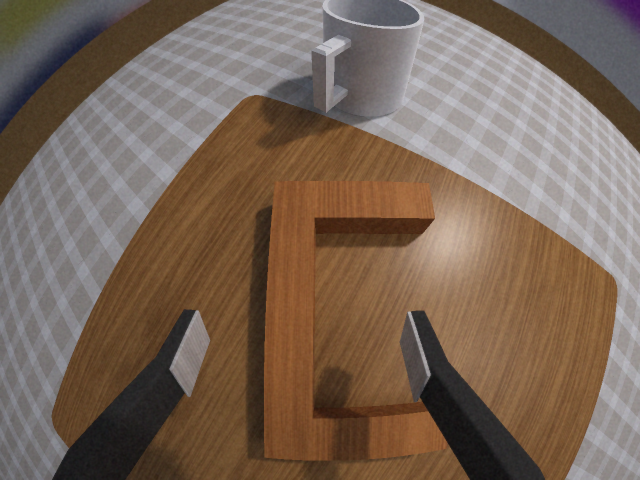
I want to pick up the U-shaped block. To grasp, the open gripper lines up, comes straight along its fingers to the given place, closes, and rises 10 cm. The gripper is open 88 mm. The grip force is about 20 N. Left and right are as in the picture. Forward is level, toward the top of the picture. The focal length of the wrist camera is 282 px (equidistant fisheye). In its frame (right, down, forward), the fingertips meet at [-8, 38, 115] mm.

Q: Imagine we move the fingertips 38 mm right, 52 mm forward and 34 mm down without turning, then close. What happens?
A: A finger hits the U-shaped block on the way in.
